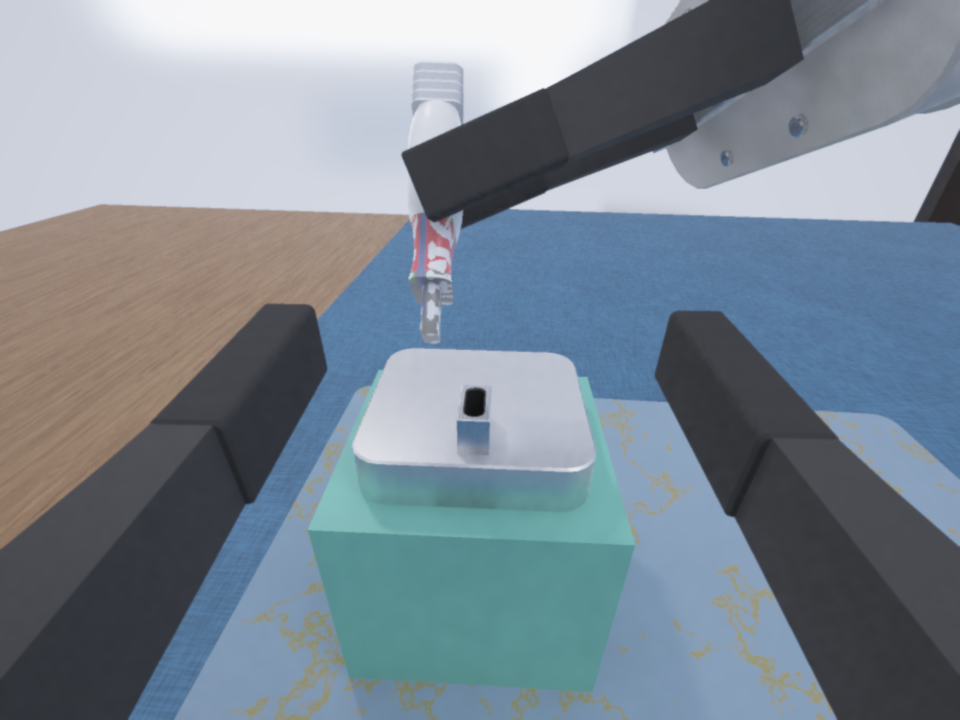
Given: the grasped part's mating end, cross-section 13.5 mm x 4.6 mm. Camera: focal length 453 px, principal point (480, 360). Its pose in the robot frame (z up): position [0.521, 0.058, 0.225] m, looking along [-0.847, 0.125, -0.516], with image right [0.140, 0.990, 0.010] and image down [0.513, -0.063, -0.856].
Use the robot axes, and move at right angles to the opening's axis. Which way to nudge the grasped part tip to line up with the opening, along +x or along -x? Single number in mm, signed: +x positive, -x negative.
-8
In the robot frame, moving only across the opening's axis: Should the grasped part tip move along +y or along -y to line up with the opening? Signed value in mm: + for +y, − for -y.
13
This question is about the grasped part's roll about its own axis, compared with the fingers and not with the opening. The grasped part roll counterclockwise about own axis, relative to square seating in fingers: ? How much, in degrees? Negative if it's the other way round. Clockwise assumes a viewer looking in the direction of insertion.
4
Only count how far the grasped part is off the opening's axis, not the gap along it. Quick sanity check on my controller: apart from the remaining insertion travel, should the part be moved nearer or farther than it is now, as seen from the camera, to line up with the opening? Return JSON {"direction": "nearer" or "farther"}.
{"direction": "farther"}
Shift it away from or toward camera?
Away
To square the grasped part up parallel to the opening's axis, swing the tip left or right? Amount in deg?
3 degrees right
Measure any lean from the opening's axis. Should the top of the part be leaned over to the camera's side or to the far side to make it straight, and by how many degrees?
To the camera's side, 40 degrees.
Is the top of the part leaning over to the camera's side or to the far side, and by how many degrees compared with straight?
To the far side, 40 degrees.
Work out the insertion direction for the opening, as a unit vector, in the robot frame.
[0.00, 0.00, -1.00]
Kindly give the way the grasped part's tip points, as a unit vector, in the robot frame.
[0.64, -0.10, -0.76]
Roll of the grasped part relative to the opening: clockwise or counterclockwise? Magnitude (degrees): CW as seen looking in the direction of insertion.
4 degrees counterclockwise
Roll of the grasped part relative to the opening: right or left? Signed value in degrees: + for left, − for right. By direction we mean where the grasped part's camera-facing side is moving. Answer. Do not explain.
-4
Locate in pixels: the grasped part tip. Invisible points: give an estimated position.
(430, 338)
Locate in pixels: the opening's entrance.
(474, 401)
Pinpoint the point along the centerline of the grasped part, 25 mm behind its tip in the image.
(434, 250)
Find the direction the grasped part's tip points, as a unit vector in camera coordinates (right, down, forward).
[-0.02, 0.99, -0.16]
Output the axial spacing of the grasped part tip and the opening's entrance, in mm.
28
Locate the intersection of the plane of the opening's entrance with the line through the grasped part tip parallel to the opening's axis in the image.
(434, 420)
